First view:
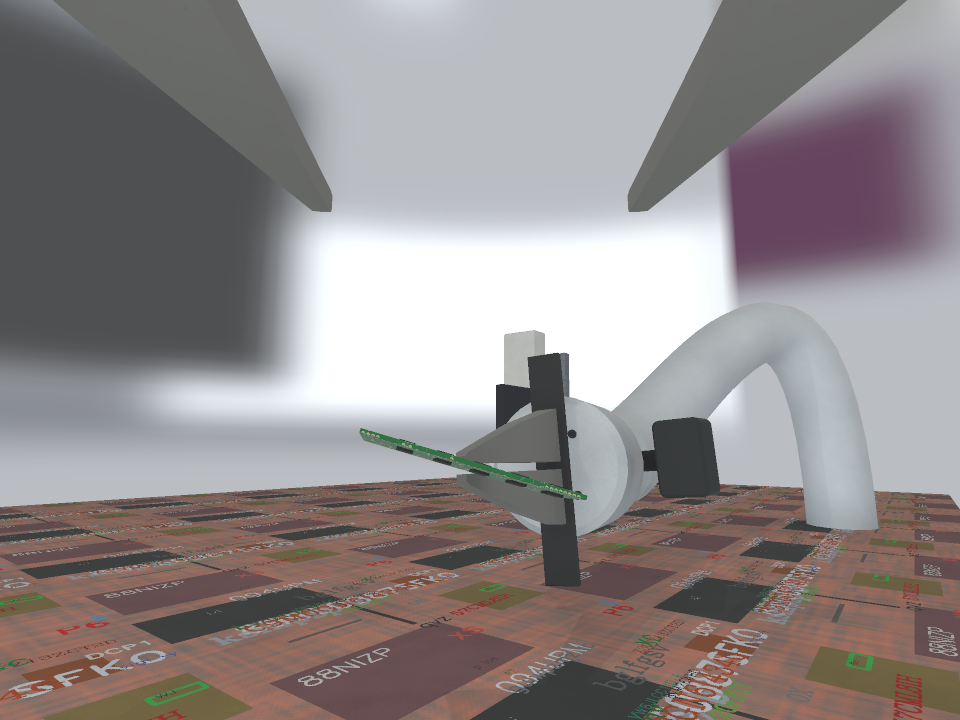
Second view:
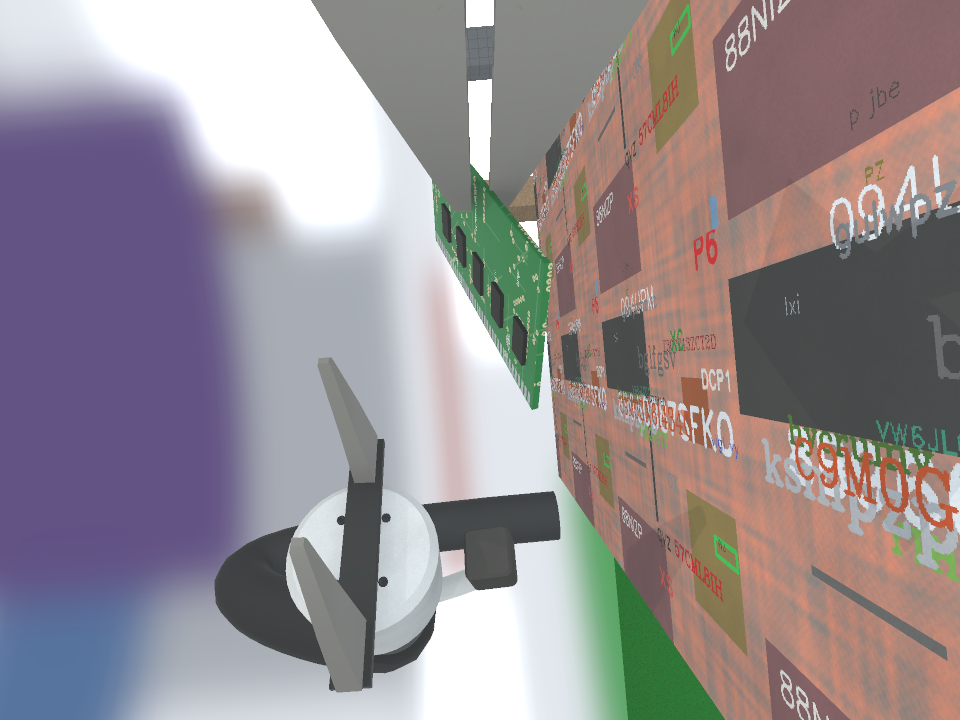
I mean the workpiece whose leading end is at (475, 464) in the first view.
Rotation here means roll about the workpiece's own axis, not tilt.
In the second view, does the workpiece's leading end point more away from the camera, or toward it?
Away
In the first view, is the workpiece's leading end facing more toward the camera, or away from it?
Toward
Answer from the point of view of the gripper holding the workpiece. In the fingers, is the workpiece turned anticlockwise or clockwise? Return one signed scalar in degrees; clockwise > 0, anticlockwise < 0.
-19
